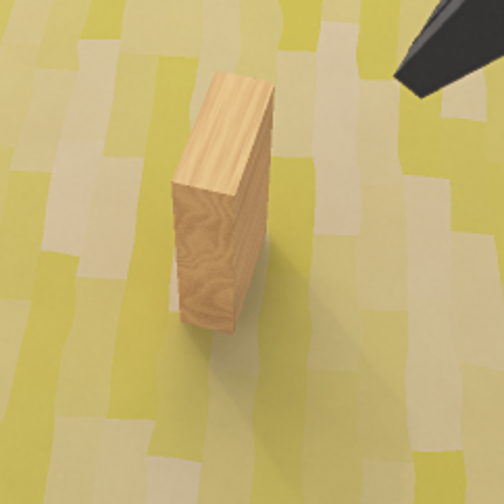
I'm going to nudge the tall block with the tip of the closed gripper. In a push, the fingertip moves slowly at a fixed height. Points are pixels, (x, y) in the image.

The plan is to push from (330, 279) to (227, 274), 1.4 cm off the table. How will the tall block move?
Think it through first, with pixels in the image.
In the image, it goes mostly left.
The center of mass is at (224, 209). Projected to the push's height, it's at (224, 248).
The push's line passes below the center of mass.
Pushing left, below the center of mass, turns it clockwise.
Answer: It slides, and turns clockwise by about 20° (seen from above).
